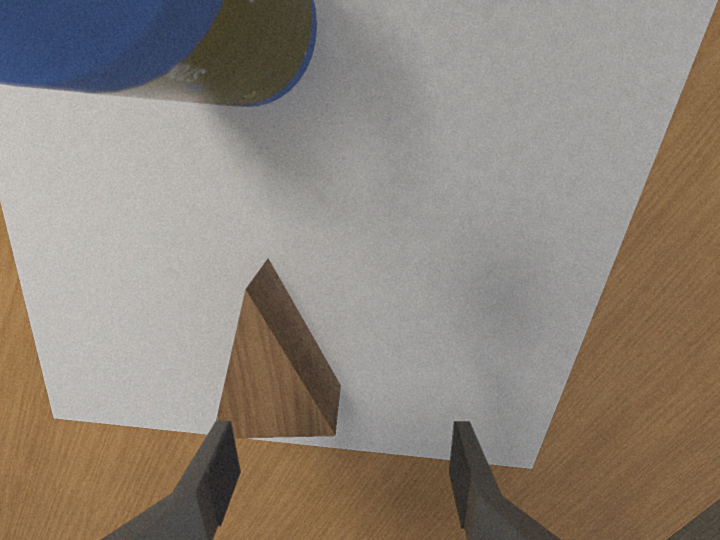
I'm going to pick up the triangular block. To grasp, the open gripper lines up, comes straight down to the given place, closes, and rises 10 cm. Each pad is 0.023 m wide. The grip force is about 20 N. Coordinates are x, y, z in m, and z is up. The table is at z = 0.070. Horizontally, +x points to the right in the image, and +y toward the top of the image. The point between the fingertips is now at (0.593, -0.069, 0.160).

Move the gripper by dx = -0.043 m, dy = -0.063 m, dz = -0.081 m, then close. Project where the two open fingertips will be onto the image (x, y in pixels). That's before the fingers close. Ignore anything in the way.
(222, 415) and (341, 415)

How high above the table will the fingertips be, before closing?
0.009 m

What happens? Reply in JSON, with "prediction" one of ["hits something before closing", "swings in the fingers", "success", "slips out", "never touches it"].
{"prediction": "never touches it"}

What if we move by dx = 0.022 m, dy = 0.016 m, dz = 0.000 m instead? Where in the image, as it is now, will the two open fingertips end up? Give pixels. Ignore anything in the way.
(297, 411) and (524, 411)

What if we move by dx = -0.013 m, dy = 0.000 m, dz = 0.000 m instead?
(197, 446) and (410, 447)

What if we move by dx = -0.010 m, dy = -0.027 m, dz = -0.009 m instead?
(225, 480) and (412, 481)

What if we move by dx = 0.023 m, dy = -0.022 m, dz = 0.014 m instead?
(302, 533) and (526, 535)
